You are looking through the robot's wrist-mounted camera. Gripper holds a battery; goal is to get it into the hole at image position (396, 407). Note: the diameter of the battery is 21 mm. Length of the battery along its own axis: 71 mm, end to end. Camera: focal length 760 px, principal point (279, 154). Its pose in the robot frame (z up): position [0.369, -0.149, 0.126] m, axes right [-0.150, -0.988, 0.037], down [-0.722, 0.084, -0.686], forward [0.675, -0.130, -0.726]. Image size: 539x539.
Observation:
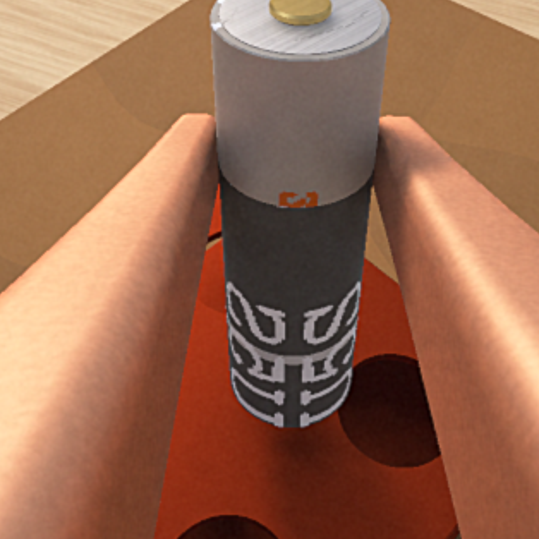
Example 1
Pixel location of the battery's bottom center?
(290, 374)

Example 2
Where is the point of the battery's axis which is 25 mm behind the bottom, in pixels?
(293, 275)

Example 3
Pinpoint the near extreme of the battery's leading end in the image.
(274, 426)

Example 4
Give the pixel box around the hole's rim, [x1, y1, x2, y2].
[337, 354, 456, 467]

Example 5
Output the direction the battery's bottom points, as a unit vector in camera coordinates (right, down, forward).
[-0.01, 0.78, 0.62]

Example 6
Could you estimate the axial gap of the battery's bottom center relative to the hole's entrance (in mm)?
9.1

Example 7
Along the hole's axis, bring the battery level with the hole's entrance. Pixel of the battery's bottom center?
(288, 397)

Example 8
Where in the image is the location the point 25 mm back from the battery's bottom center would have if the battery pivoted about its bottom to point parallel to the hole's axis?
(298, 294)

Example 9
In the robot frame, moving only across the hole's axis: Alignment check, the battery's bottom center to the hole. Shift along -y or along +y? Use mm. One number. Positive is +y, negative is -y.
-19.3

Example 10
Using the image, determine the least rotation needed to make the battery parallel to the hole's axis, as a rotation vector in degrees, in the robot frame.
[0, -8, 0]

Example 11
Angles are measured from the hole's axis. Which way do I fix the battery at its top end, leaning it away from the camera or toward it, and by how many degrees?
Toward the camera, 7.5°

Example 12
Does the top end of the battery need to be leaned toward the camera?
Yes

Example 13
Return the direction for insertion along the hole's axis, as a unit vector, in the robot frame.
[0.00, 0.00, -1.00]

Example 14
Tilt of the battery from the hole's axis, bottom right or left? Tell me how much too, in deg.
3.7 degrees right

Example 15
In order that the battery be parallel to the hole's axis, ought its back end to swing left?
no

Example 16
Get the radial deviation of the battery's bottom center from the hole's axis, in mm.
19.8
